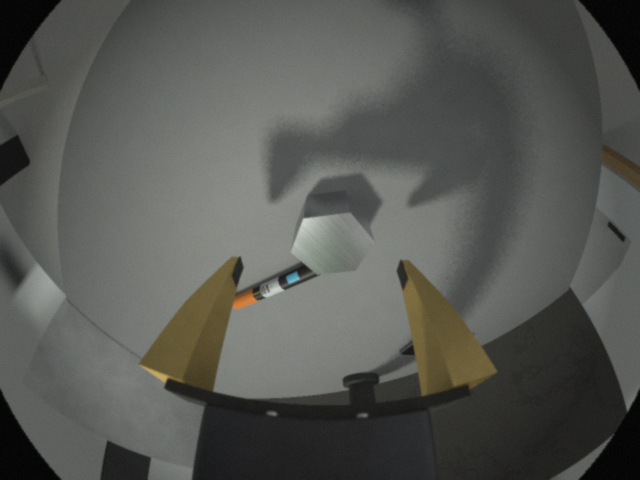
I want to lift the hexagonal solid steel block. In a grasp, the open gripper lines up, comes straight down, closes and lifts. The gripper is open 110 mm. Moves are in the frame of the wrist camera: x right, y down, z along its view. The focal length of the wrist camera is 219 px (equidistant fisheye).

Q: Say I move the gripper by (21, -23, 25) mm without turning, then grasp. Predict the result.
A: It's held firmly, and lifts cleanly.
